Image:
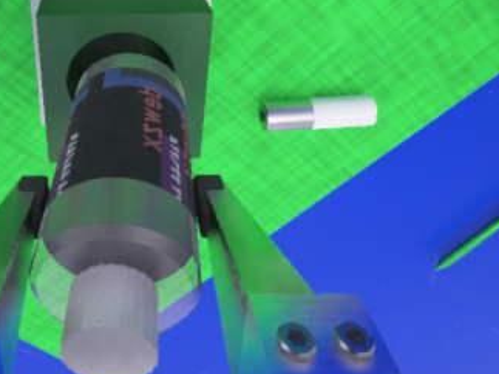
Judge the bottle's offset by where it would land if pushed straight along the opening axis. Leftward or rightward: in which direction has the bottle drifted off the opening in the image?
Rightward
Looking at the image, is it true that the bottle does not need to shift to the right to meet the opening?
Yes
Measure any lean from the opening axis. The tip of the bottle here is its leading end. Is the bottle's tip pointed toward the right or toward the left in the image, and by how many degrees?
Toward the right, 6°
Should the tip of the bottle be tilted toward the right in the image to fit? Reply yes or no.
no
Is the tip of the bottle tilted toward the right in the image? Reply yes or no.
yes
